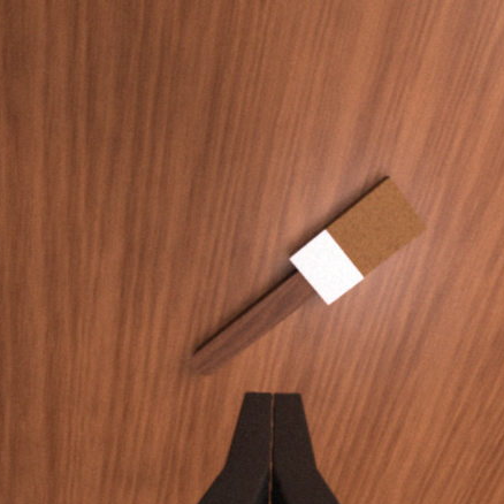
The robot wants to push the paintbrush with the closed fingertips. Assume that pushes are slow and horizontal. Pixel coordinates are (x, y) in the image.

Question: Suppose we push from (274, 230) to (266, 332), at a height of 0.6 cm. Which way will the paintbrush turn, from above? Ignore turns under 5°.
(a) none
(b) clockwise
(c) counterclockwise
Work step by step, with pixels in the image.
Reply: In the image, it goes mostly down.
The center of mass is at (310, 278).
The push's line passes left of the center of mass.
Pushing down, left of the center of mass, turns it counterclockwise.
Answer: c
